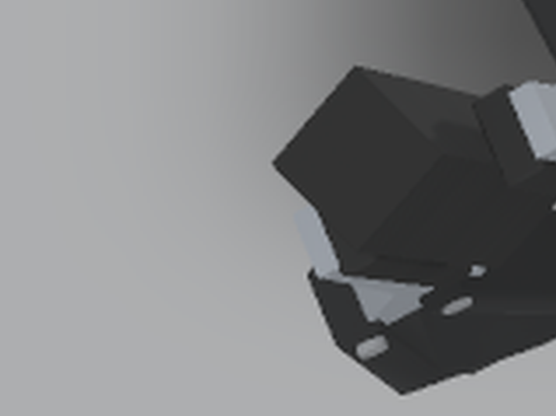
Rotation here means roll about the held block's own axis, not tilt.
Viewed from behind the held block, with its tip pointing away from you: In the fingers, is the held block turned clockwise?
yes
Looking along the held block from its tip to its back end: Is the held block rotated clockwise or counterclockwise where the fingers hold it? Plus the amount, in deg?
21° counterclockwise
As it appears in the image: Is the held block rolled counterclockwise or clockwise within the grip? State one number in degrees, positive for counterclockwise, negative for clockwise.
21
